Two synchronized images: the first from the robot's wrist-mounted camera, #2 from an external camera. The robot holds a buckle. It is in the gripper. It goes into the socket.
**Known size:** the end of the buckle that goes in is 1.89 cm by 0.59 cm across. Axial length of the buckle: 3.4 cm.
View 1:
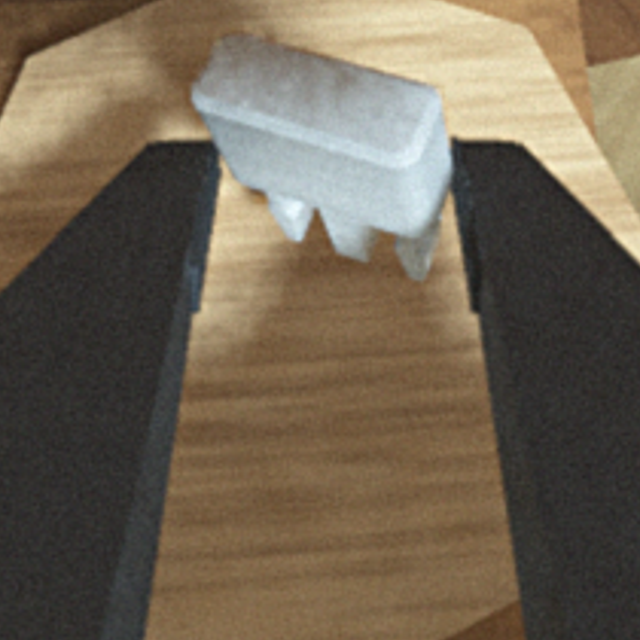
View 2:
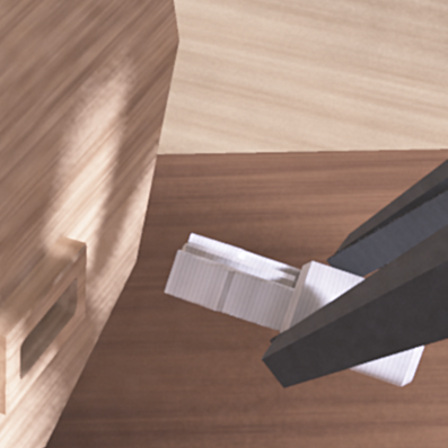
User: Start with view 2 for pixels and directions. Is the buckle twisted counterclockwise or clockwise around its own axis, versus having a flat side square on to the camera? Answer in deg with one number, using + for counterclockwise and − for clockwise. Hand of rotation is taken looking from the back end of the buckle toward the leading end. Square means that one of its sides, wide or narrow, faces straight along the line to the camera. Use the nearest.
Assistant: +11
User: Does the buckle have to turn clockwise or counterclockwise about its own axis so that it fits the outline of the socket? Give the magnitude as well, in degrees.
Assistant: counterclockwise, 25 degrees
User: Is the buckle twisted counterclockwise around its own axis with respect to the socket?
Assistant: no
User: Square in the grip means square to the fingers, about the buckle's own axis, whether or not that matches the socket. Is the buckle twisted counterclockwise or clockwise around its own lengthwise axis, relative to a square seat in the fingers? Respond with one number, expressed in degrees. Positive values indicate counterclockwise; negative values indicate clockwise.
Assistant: -22
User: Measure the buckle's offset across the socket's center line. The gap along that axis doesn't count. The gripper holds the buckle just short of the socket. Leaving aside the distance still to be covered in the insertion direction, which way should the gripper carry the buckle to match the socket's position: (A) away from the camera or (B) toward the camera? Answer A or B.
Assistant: A
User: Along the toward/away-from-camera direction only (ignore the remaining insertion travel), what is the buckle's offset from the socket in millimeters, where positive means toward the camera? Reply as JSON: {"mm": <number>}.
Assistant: {"mm": 11}
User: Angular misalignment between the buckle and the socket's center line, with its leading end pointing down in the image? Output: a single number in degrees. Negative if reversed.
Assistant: -3
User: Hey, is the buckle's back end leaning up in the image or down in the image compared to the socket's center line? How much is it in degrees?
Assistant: down, 3 degrees
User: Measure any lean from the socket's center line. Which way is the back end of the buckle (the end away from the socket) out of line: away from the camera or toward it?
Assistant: Away from the camera
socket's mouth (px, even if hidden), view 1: [349, 139]
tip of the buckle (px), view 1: [362, 235]
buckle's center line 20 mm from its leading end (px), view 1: [335, 160]
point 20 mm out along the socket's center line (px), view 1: [351, 89]
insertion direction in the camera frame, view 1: [0.00, 0.33, 0.94]
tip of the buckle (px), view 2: [178, 262]
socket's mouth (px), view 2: [49, 327]
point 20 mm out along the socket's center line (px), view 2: [175, 364]
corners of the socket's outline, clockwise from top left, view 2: [77, 274], [76, 311], [19, 382], [19, 344]
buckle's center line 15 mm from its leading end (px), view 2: [282, 297]
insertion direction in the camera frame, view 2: [-0.89, -0.25, 0.37]
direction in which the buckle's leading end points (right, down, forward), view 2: [-0.93, -0.32, 0.15]
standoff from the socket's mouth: 19 mm
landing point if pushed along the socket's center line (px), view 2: [51, 227]
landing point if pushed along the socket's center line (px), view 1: [359, 269]
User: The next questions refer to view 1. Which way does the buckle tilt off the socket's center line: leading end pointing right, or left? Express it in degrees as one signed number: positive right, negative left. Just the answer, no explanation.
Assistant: +9
